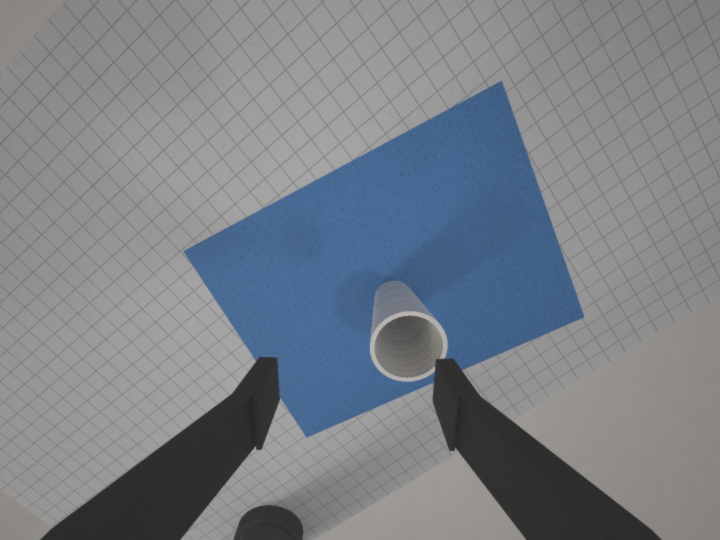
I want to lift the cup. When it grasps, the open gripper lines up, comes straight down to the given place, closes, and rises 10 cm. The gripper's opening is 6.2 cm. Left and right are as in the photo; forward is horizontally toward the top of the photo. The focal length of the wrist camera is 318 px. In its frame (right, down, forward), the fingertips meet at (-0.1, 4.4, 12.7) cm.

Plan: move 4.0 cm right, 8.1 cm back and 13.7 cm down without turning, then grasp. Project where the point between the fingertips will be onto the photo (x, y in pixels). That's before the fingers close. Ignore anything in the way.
(403, 368)

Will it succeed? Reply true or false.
false

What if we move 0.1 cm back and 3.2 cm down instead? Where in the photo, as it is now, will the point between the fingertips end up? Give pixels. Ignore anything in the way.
(356, 343)

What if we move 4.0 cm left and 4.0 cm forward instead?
(247, 283)

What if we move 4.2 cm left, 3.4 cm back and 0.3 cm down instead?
(260, 444)

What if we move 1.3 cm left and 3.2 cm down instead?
(331, 342)

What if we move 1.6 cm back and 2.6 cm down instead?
(356, 376)

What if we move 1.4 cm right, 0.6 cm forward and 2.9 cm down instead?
(385, 333)

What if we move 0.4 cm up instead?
(356, 385)

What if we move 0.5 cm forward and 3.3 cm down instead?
(356, 331)
